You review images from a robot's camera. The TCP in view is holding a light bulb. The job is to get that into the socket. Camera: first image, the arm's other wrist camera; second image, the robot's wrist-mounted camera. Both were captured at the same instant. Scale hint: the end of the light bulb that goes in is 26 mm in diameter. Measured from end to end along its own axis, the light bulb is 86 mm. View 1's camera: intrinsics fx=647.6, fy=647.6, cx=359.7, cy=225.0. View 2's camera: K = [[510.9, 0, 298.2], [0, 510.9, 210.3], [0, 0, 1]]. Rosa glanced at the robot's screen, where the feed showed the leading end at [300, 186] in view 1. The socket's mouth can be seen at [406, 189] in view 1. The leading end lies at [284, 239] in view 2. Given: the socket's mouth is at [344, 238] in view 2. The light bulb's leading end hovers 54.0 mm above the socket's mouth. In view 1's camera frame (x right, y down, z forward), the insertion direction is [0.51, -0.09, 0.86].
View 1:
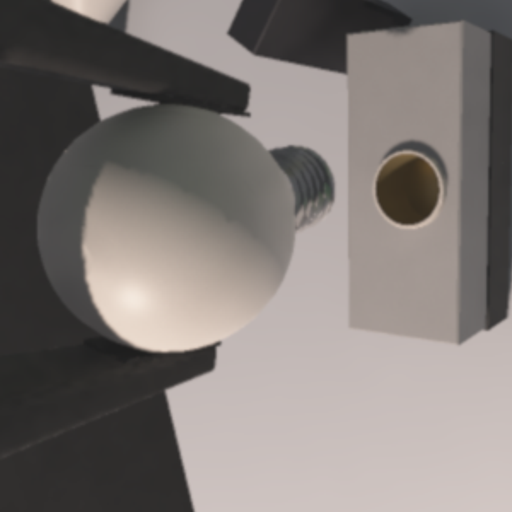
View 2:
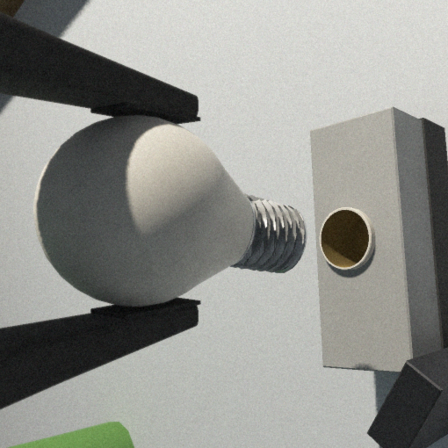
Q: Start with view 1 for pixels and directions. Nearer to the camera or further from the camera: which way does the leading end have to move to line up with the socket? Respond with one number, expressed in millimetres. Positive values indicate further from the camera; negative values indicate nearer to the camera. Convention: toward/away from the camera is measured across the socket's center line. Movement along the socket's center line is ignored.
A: -9

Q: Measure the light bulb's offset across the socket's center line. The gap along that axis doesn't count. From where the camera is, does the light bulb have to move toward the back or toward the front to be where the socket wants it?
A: front

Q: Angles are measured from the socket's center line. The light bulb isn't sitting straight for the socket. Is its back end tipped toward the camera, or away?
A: Toward

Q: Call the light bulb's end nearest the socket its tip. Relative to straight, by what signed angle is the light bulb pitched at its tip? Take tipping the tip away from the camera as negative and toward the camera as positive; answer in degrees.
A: -5.2°
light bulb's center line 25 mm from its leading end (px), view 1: [255, 200]
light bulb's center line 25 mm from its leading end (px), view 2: [230, 228]
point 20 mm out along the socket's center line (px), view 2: [318, 236]
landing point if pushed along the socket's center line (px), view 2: [361, 243]
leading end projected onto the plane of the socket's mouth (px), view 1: [384, 180]

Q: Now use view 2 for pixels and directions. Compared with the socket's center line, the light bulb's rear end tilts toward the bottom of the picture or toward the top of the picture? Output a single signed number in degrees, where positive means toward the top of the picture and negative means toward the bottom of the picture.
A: 6.1
